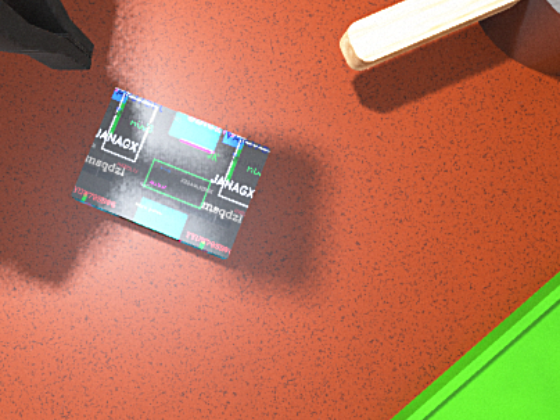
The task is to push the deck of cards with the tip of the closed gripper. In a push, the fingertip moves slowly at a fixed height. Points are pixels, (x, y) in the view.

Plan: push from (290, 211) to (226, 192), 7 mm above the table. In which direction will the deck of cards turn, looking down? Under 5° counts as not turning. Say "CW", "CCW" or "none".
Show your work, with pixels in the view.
In the view, it goes mostly left.
The center of mass is at (170, 175).
The push's line passes through the center of mass.
Pushing left, through the center of mass, slides it with almost no turn.
Answer: none
